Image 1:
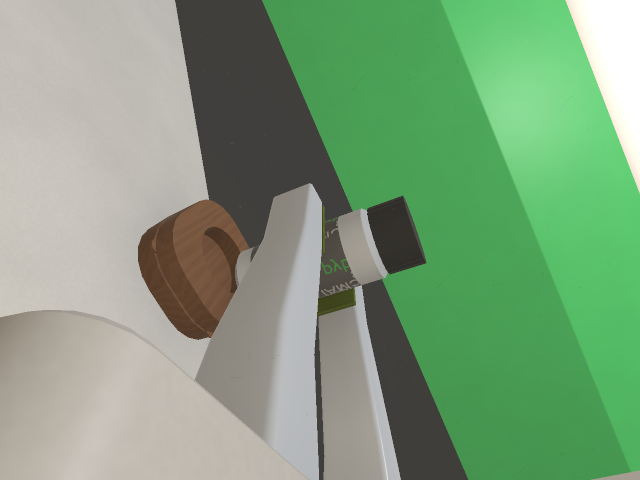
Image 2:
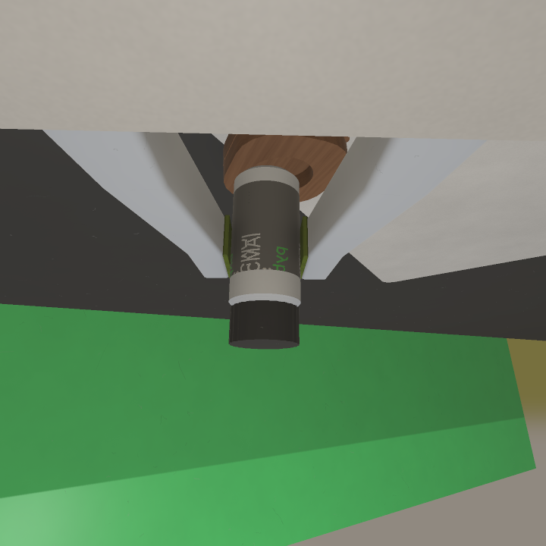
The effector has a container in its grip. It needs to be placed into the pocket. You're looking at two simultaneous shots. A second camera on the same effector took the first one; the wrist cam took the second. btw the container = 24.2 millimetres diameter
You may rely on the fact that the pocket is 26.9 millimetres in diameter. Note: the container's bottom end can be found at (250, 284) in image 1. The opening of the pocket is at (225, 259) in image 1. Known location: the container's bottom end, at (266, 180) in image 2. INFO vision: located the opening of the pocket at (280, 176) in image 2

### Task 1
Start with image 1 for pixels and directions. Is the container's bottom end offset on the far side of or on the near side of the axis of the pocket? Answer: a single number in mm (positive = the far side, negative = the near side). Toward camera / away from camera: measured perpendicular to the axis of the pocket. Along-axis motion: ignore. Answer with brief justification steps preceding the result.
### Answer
Image 1: leading end at (250, 284), pocket at (225, 259)
Image 2: leading end at (266, 180), pocket at (280, 176)
Let g be the gap along the axis, d the offset away from image 1's camera, and s the offset downward in image 1
s ≈ 11.9 mm
In image 1 it looks 4.4 mm out along the axis: 0.87 g + 0.49 d - 0.02 s = 4.4
In image 2 it looks -5.2 mm across the axis (right is positive): -0.64 d - 0.77 s = -5.2
Solving: g = 8.8 mm, d = -6.2 mm
Answer: -6.2
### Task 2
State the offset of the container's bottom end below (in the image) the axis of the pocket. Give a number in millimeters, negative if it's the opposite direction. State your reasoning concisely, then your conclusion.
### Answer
Leading end at (250, 284), pocket at (225, 259)
Gap along the axis ≈ 8.8 mm
Pushed straight in, it lands at (230, 292)
Its miss has a component of 31.9 px toward the bottom of the picture
Scale that way ≈ 2.68 px/mm
Offset = 31.9 / 2.68 = 11.9 mm
Answer: +11.9
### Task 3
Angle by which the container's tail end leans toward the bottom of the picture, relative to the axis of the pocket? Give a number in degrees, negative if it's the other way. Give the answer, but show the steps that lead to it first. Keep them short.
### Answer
Leading end at (250, 284)
50 mm back along its center line: (382, 239)
If it were straight, that would be at (378, 232)
The difference has a component of 8.9 px toward the bottom of the picture
At about 3.06 px/mm, that's 8.9 / 3.06 = 2.9 mm
Its tail end leans asin(2.9 / 50) = 3° that way, so its leading end points toward the top of the picture
Answer: +3
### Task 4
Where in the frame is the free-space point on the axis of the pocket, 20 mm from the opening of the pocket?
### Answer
(270, 240)
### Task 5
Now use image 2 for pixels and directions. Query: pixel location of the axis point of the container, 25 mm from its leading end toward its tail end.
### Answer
(265, 242)
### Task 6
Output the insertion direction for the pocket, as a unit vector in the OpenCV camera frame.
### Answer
[-0.05, -0.95, 0.30]
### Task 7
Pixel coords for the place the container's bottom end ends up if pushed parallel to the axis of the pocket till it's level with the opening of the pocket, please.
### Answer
(265, 160)
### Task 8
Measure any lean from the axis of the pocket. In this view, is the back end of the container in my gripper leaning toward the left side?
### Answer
Yes
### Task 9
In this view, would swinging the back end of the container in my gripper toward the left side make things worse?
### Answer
Yes
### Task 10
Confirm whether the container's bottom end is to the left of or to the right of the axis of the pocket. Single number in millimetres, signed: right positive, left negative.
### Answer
-5.4
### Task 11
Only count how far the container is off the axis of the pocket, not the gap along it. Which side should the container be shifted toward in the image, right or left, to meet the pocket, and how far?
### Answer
Right, 5.4 mm
